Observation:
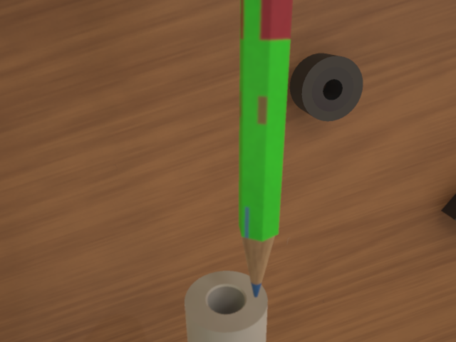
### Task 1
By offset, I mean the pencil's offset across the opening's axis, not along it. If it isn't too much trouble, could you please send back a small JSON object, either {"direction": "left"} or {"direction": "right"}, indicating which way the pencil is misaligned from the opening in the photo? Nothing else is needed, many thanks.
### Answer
{"direction": "right"}
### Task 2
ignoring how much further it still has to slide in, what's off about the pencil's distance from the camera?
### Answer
it's too close
